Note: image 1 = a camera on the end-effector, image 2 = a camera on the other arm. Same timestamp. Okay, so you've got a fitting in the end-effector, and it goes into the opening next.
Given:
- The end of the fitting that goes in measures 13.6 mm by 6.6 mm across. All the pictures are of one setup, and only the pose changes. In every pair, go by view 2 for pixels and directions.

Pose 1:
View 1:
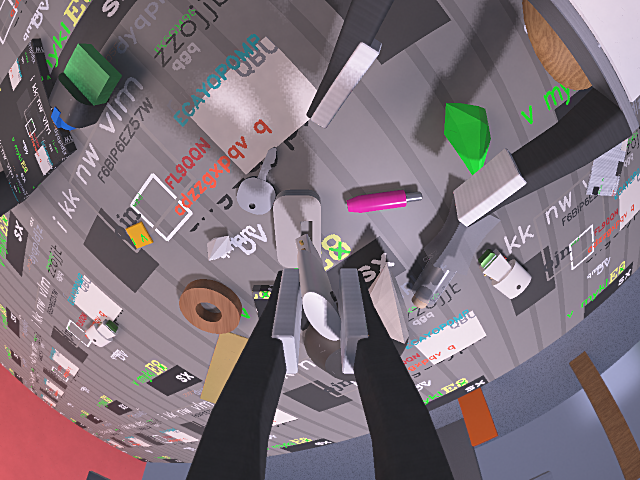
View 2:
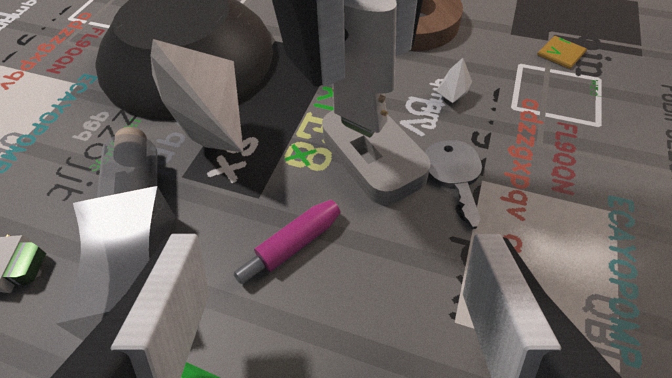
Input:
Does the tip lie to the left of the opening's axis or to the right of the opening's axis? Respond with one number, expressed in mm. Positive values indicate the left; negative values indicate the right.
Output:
2.1
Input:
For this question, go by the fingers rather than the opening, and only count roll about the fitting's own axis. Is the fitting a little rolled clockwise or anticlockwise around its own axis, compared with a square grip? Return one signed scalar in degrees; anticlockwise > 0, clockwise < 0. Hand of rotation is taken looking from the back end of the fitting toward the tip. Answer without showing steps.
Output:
26
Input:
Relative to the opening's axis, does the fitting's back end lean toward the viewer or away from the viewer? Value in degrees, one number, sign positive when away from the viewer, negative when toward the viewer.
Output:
-9
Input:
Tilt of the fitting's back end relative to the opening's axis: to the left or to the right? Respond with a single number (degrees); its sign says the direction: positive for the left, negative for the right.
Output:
3

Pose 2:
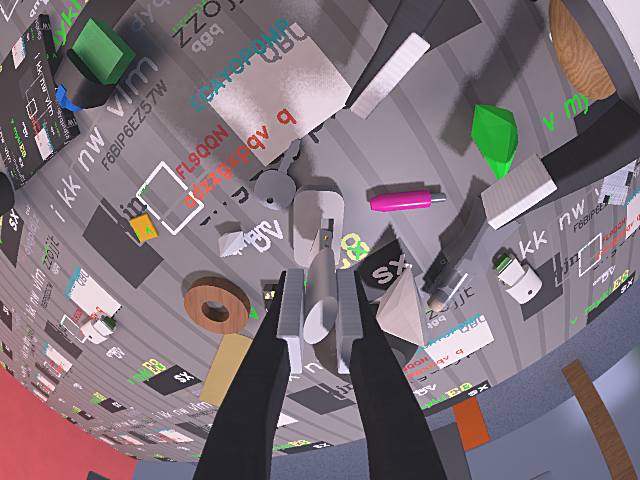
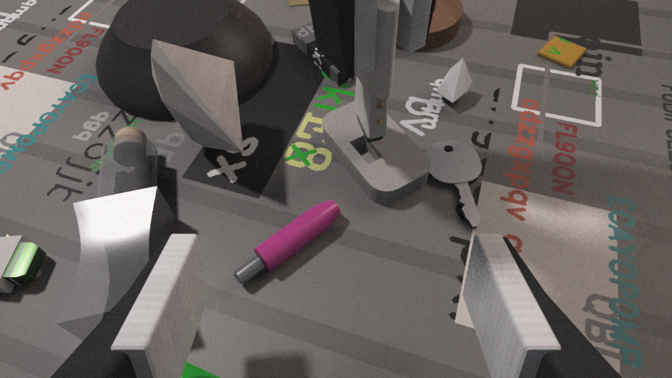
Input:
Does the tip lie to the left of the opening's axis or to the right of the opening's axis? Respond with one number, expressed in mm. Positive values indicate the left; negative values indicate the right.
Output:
-1.2
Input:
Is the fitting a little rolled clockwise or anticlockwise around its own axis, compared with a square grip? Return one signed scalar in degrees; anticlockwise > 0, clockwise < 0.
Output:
-17
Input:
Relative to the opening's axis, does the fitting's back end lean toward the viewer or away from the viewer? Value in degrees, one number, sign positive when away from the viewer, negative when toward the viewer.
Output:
0
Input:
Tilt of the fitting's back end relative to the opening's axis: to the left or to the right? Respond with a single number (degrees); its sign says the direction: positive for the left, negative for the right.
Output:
0

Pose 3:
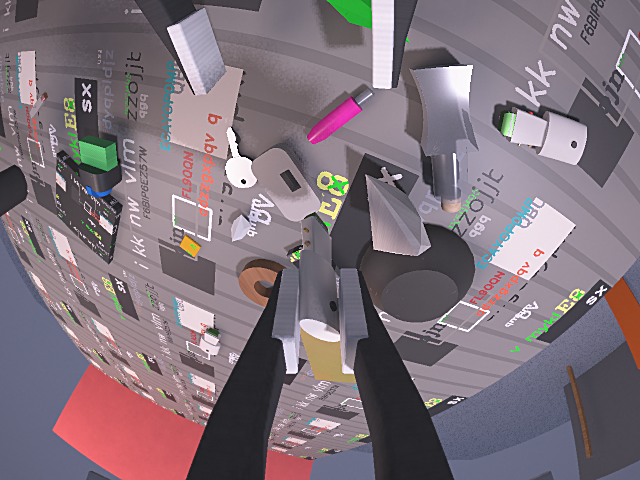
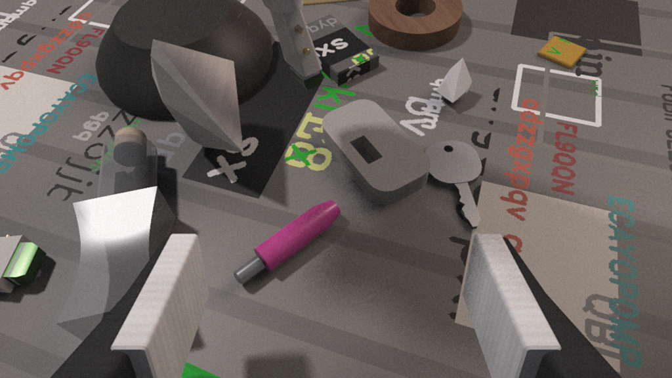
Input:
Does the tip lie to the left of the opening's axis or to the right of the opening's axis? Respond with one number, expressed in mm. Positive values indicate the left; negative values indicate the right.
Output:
21.5
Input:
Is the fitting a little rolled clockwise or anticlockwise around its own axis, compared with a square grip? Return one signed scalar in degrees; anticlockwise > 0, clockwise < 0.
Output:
29
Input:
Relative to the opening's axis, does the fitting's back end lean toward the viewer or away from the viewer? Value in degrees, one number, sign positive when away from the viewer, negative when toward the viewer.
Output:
12
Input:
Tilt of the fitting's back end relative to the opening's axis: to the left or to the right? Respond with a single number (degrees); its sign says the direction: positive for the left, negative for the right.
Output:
12

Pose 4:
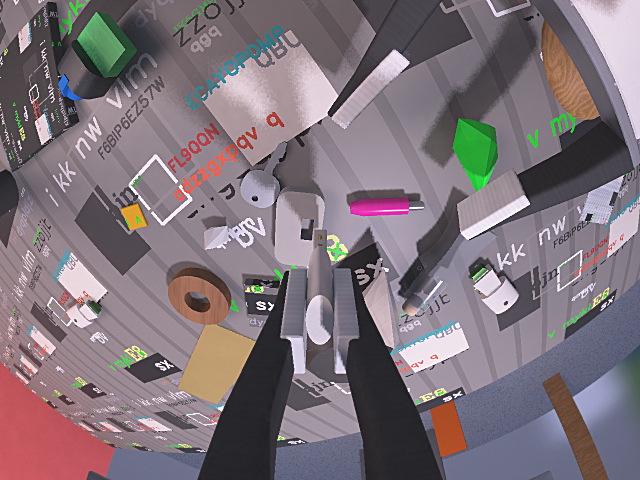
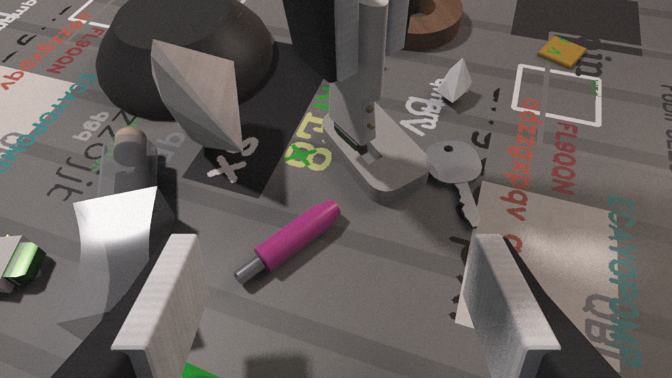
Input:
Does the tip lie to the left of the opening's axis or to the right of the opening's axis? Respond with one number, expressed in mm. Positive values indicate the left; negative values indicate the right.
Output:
5.7
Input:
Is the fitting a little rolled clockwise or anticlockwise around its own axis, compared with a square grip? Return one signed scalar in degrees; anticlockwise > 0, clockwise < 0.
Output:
0
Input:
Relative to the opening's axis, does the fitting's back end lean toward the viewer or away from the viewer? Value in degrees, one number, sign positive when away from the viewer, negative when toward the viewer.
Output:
0
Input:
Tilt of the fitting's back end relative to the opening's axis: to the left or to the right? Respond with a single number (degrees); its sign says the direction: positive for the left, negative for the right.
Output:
0

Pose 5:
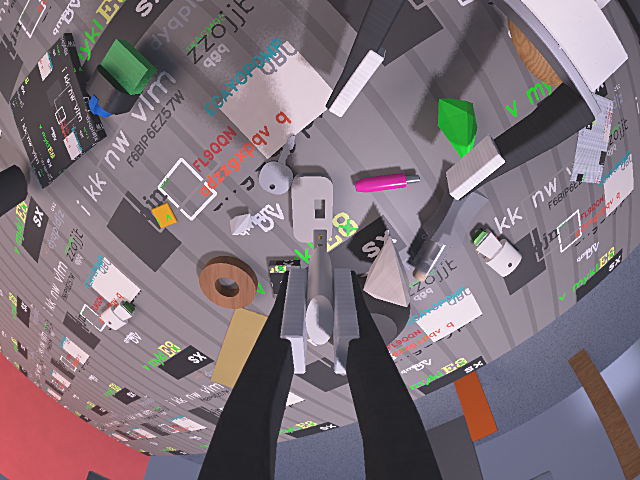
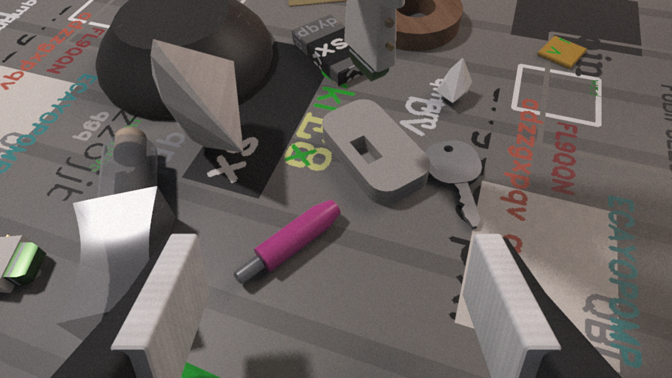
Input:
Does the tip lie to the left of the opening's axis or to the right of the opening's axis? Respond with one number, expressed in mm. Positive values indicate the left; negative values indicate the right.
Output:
0.0
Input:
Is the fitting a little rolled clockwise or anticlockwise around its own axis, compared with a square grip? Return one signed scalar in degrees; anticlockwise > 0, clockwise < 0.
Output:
0
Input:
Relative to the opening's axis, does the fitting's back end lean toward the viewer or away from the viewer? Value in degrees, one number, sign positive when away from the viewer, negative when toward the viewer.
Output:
0
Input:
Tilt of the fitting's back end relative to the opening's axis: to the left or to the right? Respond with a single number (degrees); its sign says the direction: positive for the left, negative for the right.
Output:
0

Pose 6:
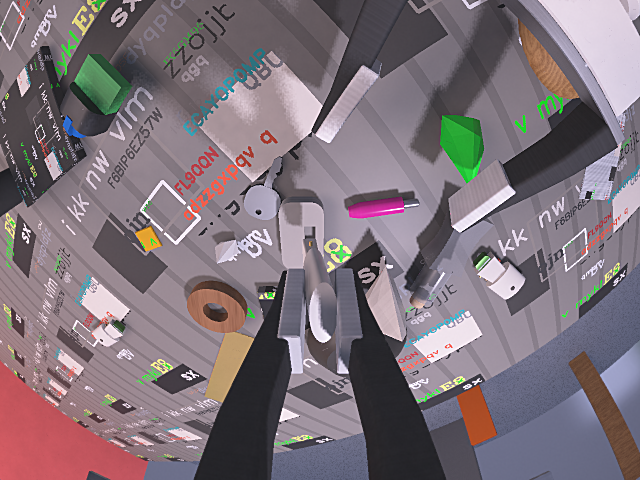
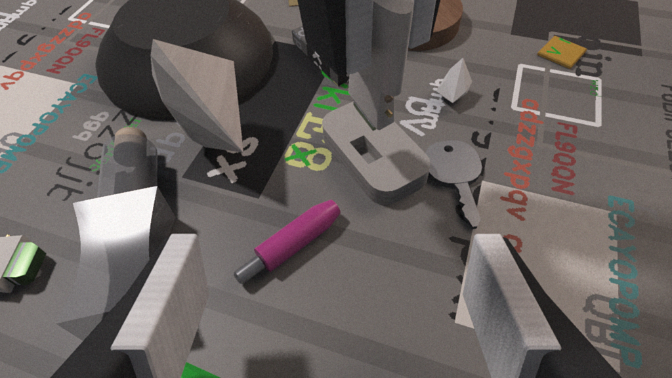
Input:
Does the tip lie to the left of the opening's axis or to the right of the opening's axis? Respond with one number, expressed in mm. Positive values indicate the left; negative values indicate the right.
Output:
-1.4
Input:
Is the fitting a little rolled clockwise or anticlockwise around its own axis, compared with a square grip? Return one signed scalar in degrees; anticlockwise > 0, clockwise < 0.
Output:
1
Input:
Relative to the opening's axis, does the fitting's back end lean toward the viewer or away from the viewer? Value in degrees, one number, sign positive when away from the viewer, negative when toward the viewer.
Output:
-12
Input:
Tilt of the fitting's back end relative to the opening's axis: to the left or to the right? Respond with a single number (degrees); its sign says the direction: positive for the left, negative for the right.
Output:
0
